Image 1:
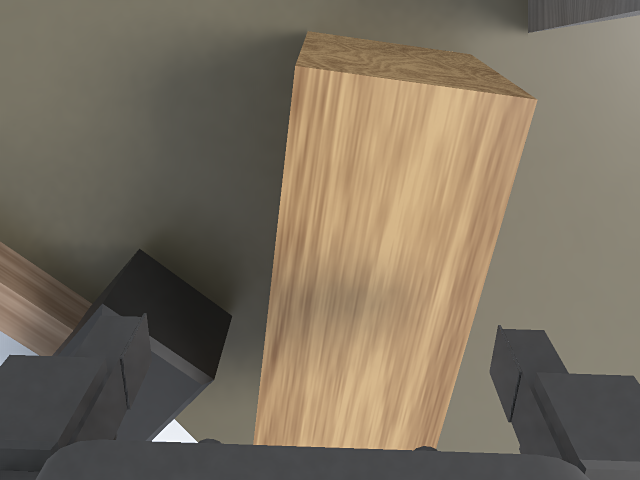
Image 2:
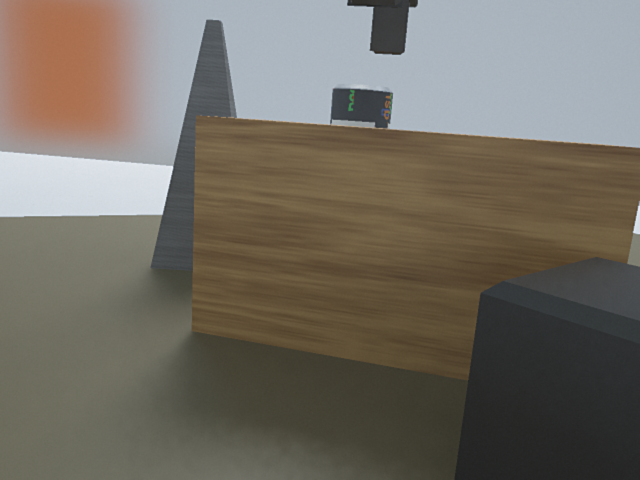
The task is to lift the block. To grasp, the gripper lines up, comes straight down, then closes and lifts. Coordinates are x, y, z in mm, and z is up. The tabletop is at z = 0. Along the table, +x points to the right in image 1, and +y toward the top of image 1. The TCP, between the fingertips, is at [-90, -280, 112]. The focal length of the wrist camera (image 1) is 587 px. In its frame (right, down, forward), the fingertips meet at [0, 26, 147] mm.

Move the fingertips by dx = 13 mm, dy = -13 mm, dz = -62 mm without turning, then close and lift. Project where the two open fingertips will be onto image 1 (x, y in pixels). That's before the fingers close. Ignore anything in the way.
[239, 266] and [482, 273]

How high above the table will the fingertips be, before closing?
50 mm

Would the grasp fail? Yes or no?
No
